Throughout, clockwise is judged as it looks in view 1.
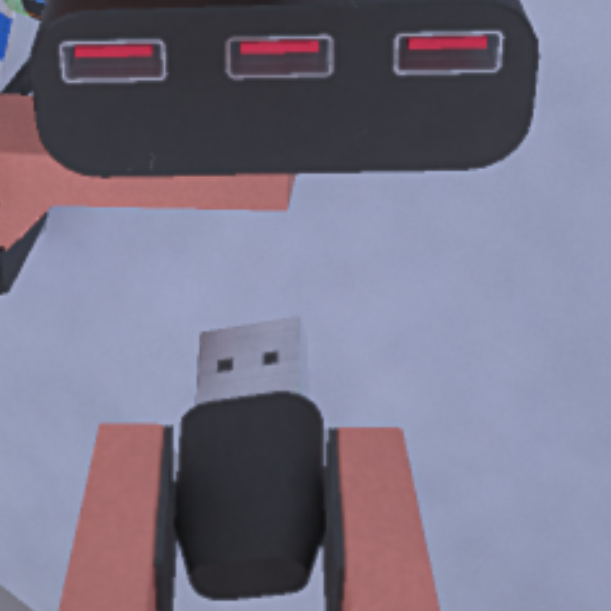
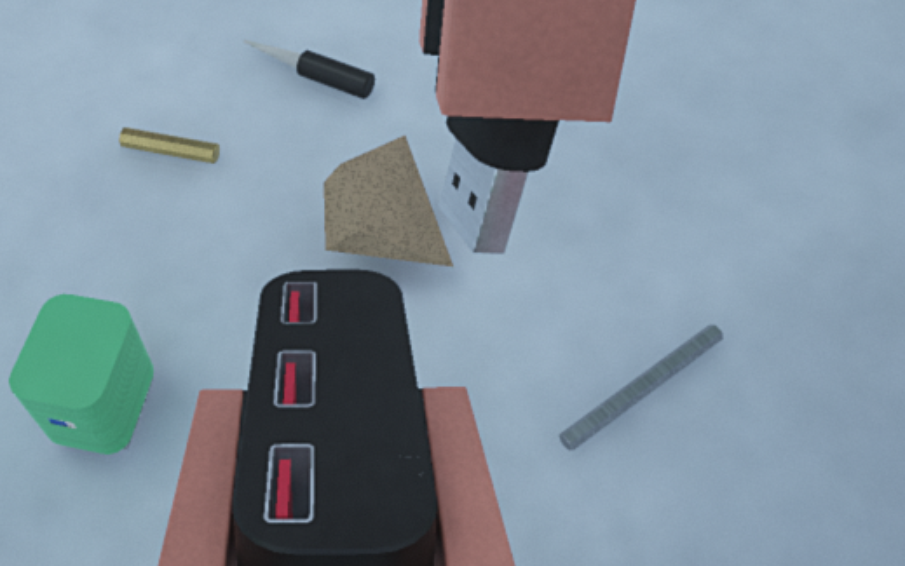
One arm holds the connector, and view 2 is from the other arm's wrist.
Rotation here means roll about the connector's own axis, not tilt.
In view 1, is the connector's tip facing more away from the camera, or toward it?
away

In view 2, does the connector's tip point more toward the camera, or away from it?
away

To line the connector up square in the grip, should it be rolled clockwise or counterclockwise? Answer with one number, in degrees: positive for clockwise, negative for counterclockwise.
16
